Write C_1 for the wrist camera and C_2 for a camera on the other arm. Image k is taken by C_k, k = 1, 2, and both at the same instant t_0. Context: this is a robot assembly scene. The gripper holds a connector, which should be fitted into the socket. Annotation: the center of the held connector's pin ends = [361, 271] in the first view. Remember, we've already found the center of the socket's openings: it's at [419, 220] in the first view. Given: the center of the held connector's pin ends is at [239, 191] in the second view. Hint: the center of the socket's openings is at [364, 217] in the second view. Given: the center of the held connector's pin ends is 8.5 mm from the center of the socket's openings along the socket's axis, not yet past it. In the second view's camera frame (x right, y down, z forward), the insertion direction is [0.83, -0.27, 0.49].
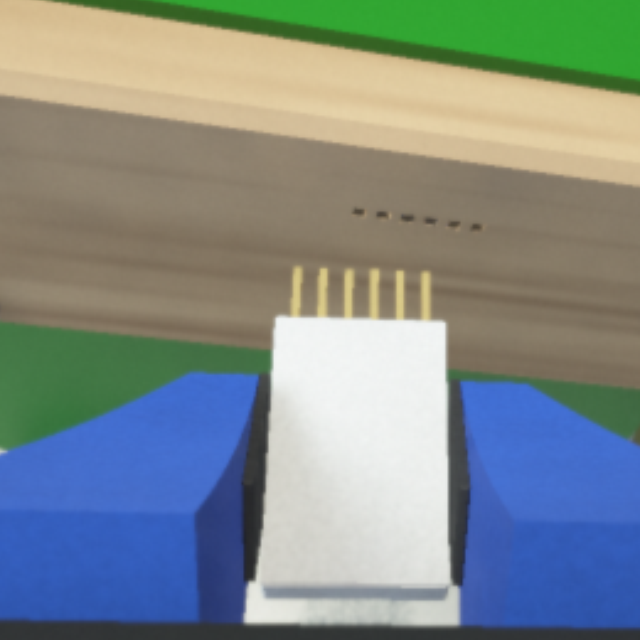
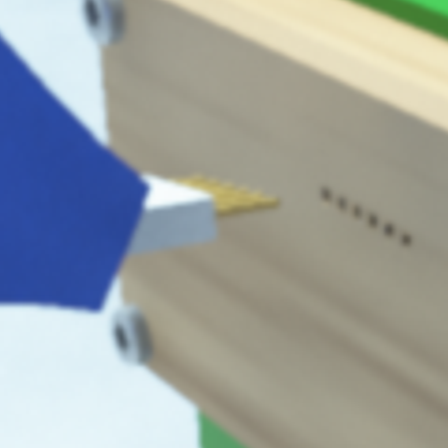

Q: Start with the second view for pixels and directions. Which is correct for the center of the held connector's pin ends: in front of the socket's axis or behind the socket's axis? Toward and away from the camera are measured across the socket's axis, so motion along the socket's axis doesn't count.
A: behind
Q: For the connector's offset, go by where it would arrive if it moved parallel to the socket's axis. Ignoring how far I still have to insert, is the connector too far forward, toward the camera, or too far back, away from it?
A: It's too far back.
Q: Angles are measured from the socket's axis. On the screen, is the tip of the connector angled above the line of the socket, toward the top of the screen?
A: No
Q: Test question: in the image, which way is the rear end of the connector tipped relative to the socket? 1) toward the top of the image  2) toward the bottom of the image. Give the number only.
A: 1
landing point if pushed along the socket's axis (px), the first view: [364, 200]
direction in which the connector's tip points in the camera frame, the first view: [-0.03, -0.87, 0.50]
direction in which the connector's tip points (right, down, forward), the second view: [0.83, -0.21, 0.51]
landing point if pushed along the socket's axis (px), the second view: [325, 171]
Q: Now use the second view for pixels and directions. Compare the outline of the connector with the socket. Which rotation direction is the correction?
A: Clockwise
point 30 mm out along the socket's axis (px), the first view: [416, 484]
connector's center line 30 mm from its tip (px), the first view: [356, 549]
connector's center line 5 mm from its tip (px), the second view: [187, 200]
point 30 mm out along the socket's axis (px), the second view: [40, 299]
